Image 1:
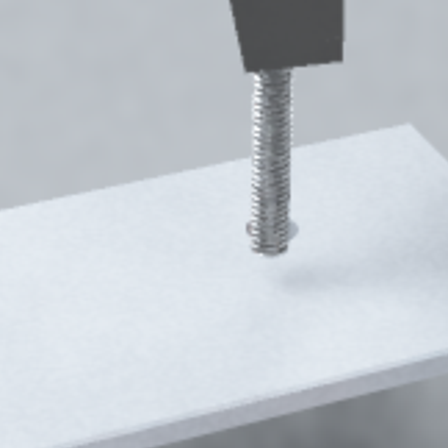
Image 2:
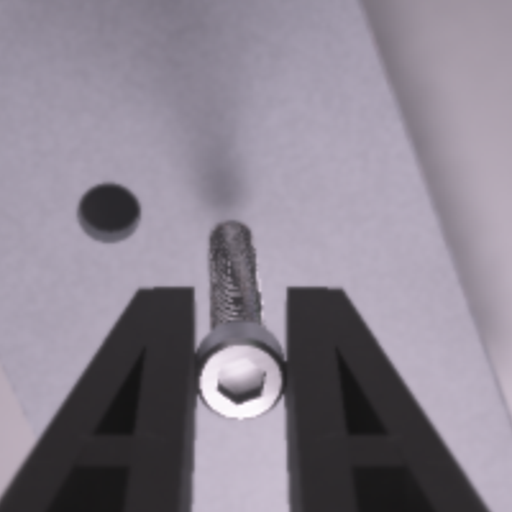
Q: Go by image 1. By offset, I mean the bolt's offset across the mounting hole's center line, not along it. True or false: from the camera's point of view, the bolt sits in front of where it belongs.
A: True
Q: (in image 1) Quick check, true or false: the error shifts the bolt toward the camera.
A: True
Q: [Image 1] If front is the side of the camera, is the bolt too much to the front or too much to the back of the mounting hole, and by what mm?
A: Too much to the front, 10.4 mm.
